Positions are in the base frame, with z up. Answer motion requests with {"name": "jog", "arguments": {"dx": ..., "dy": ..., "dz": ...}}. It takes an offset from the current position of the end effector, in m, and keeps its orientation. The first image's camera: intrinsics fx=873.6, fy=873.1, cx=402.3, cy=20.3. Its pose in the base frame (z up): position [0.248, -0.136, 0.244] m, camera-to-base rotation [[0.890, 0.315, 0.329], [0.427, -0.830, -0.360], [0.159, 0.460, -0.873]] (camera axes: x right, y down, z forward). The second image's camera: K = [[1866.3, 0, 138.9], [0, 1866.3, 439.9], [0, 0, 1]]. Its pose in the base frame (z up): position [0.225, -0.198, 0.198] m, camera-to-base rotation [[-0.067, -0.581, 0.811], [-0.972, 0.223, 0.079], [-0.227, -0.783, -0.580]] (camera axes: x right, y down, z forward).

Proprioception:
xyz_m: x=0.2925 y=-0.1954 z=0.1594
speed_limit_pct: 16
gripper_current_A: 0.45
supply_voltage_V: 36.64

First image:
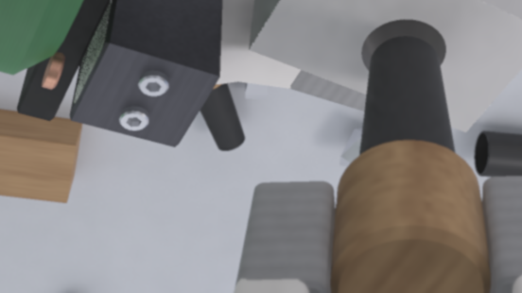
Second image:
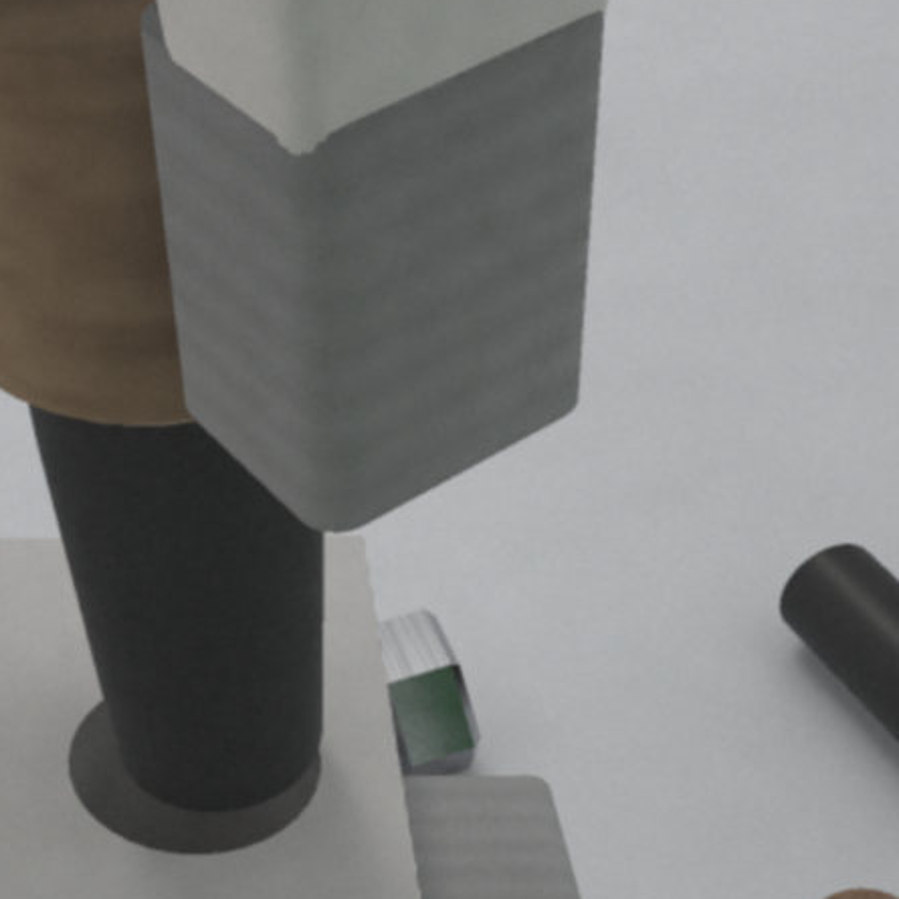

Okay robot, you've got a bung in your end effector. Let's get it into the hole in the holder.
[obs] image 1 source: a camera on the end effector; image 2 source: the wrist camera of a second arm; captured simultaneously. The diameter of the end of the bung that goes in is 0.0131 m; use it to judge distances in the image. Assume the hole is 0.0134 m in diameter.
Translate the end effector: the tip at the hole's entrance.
{"name": "jog", "arguments": {"dx": -0.0007, "dy": 0.0016, "dz": -0.0012}}

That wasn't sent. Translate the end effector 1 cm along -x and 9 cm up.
{"name": "jog", "arguments": {"dx": -0.0100, "dy": 0.0000, "dz": 0.0900}}

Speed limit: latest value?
16%
